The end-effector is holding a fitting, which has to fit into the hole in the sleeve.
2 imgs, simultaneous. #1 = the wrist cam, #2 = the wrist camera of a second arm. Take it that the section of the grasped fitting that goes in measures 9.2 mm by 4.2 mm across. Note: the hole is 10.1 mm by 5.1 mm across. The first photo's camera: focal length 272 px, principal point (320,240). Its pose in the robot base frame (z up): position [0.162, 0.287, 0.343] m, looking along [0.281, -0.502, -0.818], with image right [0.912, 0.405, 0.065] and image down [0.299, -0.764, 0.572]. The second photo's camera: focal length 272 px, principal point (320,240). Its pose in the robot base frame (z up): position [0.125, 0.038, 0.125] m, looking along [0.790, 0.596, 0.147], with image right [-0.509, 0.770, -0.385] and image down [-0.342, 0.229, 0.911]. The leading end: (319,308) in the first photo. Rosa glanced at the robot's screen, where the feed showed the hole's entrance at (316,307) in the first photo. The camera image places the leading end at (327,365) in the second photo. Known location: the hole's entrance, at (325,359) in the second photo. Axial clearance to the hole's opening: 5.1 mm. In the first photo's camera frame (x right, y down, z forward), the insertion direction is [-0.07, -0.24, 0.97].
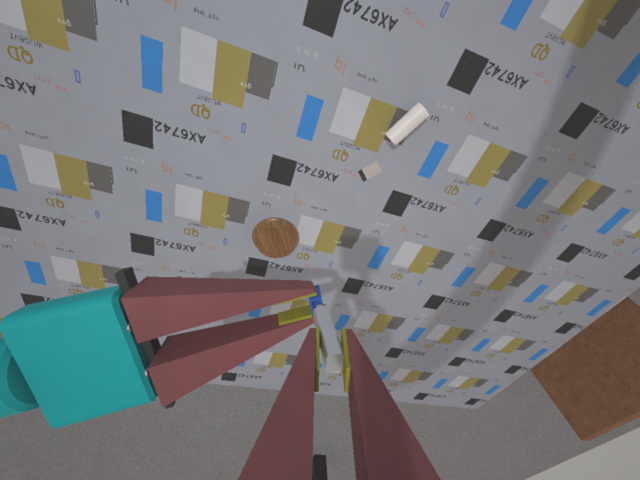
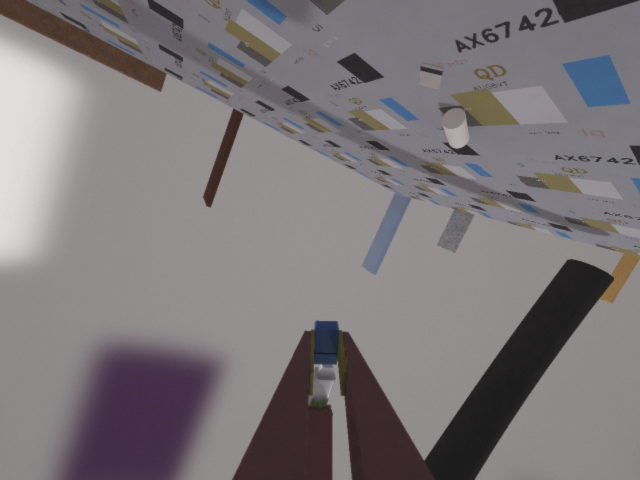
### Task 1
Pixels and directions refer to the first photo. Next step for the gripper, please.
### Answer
Swing the fitting's rear end 5.5° to the left and 11.6° toward the viewer, pivoting on its leading end. Turn it 9.1° anticlockwise, as seen from its rear end. Move the fitting 1.3 mm to the left and 1.8 mm away from the viewer. Then slide it straight in.
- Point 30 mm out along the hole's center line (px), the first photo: (320,331)
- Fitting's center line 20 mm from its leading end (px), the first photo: (325,329)
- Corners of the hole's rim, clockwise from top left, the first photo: (312,301), (319,300), (321,313), (314,314)
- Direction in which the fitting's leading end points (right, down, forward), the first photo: [-0.19, -0.41, 0.89]
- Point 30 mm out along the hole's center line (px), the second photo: (323,401)
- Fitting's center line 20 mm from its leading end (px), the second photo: (319,390)
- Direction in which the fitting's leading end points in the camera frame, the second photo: [0.24, -0.92, -0.31]
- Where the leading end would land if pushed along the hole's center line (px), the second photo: (327,358)
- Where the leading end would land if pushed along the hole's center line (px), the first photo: (318,305)

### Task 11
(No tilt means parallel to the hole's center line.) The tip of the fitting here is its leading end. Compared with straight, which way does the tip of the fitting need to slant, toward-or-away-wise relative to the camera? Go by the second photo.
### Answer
Away from the camera

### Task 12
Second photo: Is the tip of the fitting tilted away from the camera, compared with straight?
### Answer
No
